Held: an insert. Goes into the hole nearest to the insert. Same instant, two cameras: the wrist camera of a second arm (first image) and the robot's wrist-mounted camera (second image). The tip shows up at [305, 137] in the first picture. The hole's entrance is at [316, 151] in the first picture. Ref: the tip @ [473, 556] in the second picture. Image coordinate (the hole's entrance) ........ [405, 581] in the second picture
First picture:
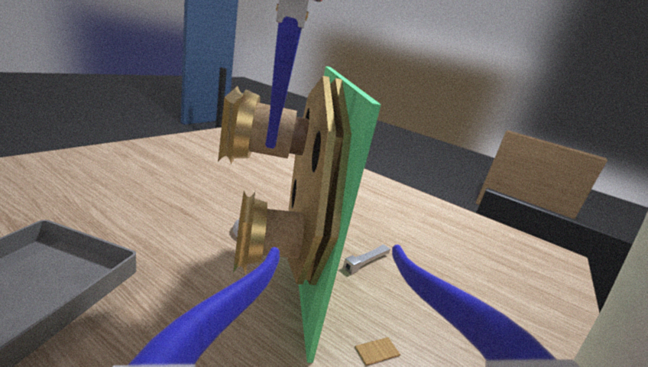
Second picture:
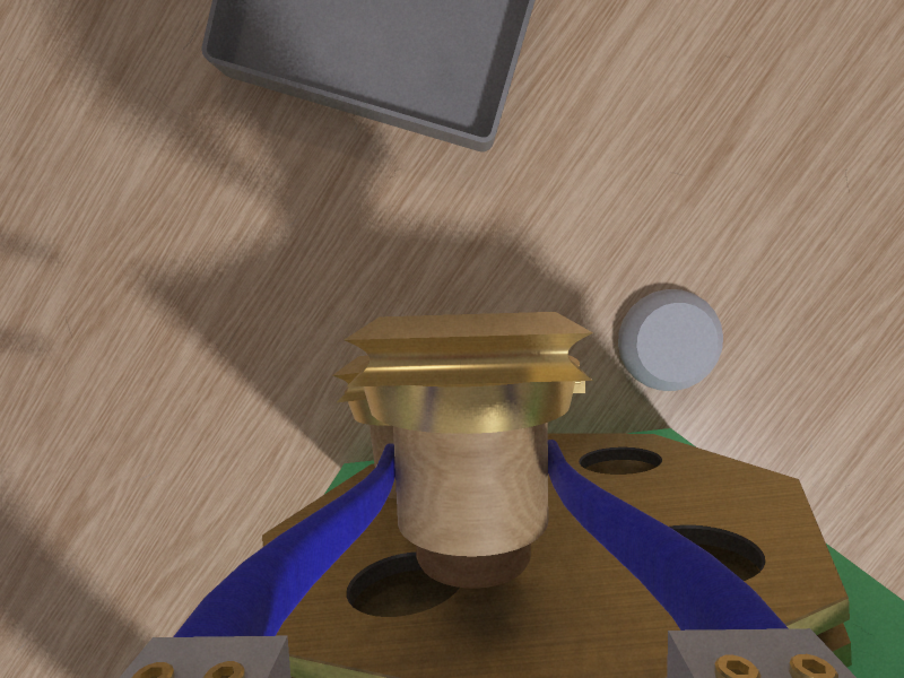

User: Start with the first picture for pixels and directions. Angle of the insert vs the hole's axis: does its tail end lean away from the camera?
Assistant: yes
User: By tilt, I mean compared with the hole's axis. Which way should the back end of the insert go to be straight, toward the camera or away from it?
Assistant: Toward the camera, by 4.3°.
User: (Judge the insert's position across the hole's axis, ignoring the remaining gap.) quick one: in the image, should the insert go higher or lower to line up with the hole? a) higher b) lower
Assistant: b
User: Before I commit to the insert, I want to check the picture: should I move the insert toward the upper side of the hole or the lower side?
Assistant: Move it toward the lower side in the picture.
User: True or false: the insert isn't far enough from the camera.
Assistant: False
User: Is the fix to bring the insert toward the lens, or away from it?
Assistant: Toward the lens, 18.5 mm.
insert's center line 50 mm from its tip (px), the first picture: [247, 125]
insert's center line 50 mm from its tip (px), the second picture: [468, 381]
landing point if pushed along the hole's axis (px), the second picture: [476, 582]
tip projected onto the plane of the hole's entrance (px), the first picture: [314, 139]
